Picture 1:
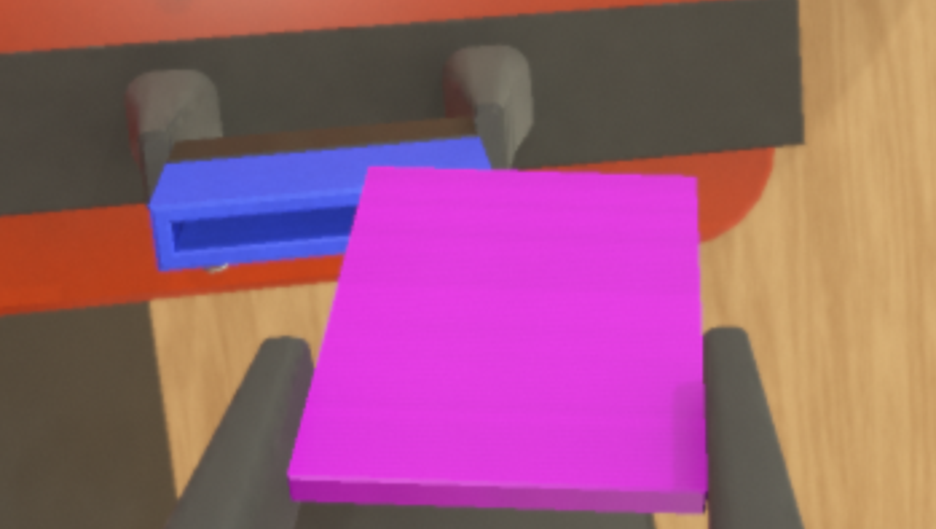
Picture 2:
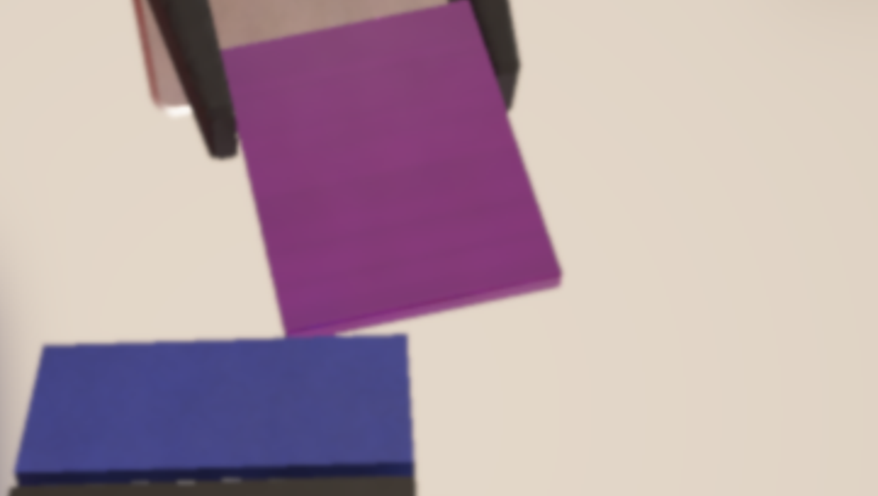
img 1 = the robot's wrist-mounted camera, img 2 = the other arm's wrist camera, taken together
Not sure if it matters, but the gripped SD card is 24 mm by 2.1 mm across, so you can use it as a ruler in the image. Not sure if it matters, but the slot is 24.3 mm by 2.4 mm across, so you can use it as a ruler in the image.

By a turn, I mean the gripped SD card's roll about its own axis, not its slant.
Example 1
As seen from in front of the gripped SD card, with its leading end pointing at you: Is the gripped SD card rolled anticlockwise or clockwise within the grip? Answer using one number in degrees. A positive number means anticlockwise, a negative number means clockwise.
4
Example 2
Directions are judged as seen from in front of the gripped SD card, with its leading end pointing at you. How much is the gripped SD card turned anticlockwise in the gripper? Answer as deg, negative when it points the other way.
4
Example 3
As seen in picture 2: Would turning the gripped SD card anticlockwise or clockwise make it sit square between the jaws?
Clockwise
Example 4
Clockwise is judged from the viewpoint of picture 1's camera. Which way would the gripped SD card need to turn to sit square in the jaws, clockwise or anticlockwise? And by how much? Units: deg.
4 degrees anticlockwise
